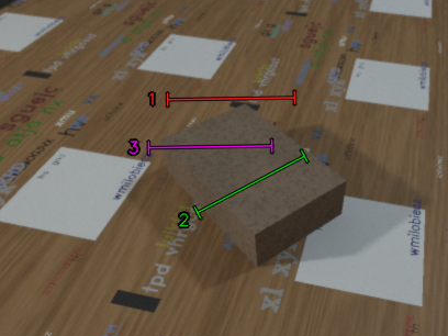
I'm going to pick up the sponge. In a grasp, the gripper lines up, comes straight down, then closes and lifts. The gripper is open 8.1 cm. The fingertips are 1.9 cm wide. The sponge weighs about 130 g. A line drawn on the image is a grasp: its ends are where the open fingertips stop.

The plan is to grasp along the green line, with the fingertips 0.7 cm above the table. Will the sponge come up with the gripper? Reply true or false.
true
